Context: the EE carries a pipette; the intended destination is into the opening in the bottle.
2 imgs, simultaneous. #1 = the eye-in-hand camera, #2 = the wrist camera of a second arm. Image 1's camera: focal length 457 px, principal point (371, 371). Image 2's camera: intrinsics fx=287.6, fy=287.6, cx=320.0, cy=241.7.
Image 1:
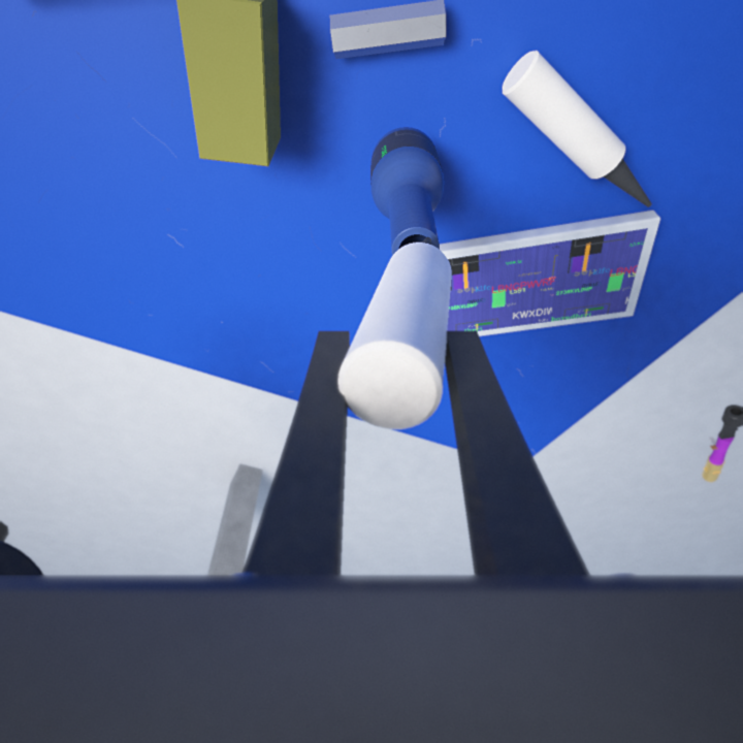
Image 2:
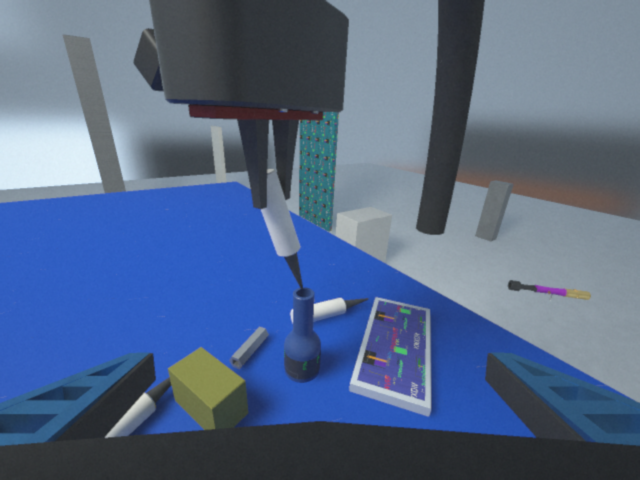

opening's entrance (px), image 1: (415, 249)
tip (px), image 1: (427, 240)
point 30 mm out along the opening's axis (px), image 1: (422, 298)
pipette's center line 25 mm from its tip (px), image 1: (422, 262)
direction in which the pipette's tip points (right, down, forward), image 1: [0.17, -0.51, 0.84]
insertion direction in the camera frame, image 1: [0.00, -0.71, 0.71]
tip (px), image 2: (301, 288)
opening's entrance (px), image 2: (303, 292)
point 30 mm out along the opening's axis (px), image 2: (304, 260)
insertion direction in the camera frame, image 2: [-0.04, 0.91, 0.41]
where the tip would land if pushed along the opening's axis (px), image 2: (301, 289)
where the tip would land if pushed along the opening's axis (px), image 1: (427, 239)

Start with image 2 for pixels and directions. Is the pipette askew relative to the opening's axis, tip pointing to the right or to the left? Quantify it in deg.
17 degrees right

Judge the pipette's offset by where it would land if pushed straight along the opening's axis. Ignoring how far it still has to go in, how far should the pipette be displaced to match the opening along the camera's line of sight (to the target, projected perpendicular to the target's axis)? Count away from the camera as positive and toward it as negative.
-5.7 mm

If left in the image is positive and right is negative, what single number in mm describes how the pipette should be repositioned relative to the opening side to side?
-1.6 mm

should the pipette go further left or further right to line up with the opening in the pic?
further right

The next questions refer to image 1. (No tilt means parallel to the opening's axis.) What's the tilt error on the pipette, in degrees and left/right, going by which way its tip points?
7° right
